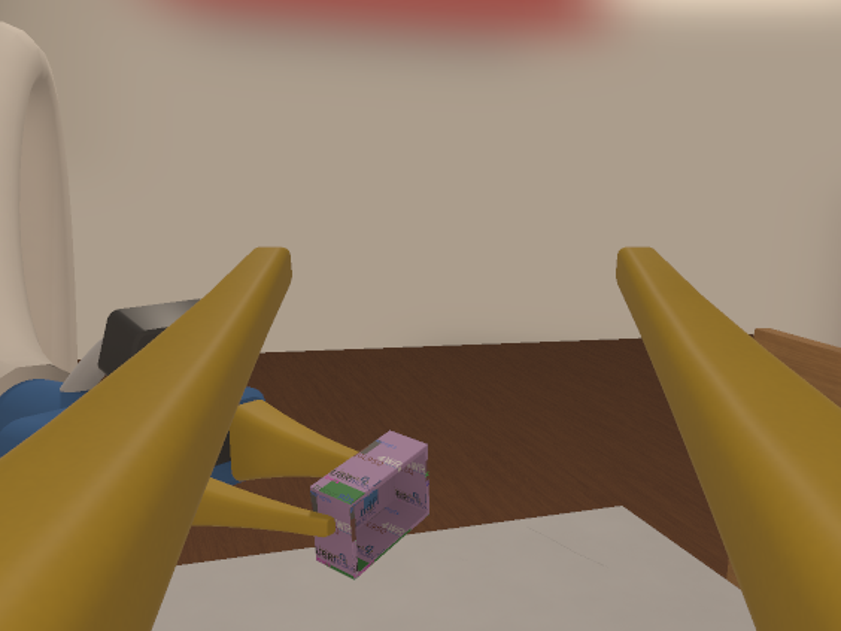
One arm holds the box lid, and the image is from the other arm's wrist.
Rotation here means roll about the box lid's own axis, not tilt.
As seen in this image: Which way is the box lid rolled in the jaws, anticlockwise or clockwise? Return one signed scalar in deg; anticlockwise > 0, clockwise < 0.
12
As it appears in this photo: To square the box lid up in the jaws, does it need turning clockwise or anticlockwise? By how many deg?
12° clockwise
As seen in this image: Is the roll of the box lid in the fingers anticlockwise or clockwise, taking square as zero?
Anticlockwise
